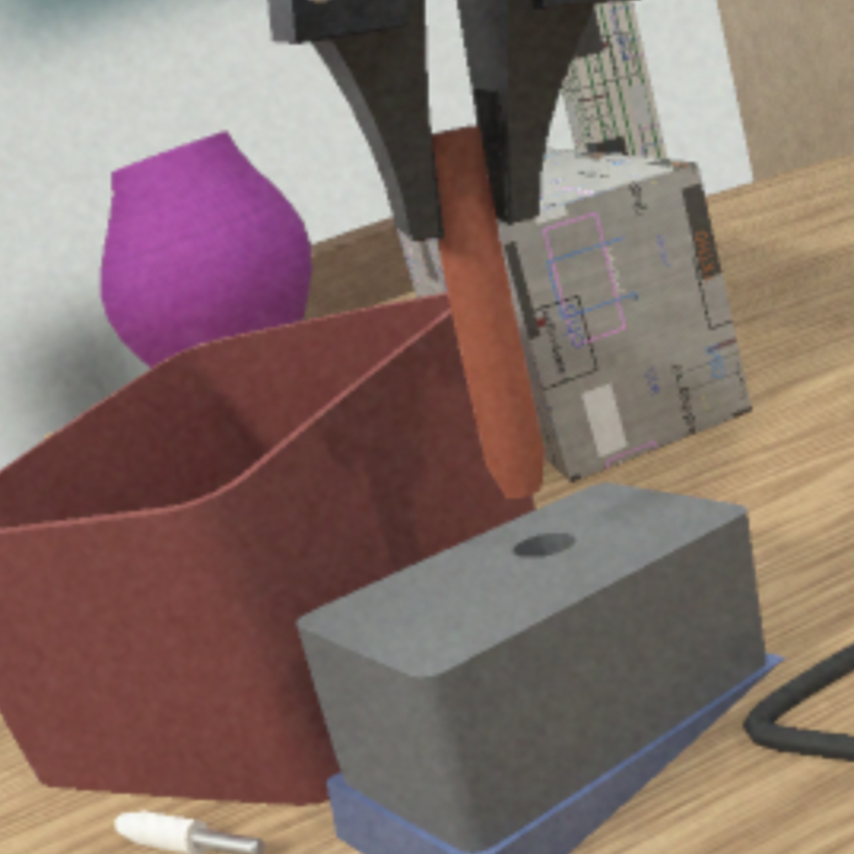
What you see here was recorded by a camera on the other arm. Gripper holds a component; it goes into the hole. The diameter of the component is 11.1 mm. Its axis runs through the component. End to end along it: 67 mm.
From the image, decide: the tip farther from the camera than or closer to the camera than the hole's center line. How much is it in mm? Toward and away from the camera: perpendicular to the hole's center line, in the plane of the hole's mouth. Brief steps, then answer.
Tip at [523, 492], hole at [544, 545]
Gap along the axis ≈ 10.6 mm
Pushed straight in, it lands at [533, 545]
Its miss has a component of 1.4 px farther from the camera
Scale that way ≈ 1.82 px/mm
Offset = 1.4 / 1.82 = 0.8 mm
Answer: Farther, 0.8 mm

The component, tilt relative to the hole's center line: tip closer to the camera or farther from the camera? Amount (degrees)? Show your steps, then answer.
If it were straight, the component would be seen about 73° from end-on
It's seen about 75° from end-on
Its back end leans 75 - 73 = 2° farther from the camera, so its tip points closer to the camera
Answer: Closer, 2 degrees

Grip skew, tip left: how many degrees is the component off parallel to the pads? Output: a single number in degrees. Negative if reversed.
-2

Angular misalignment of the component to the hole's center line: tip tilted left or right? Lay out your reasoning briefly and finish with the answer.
Tip at [523, 492]
50 mm back along its center line: [465, 223]
If it were straight, that would be at [478, 221]
The difference has a component of 13.4 px left
At about 5.69 px/mm, that's 13.4 / 5.69 = 2.4 mm
Its back end leans asin(2.4 / 50) = 3° that way, so its tip points right
Answer: Right
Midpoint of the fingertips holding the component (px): [466, 225]
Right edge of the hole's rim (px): [575, 539]
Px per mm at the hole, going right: 5.3
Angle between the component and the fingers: 10 degrees
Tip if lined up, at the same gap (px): [534, 491]
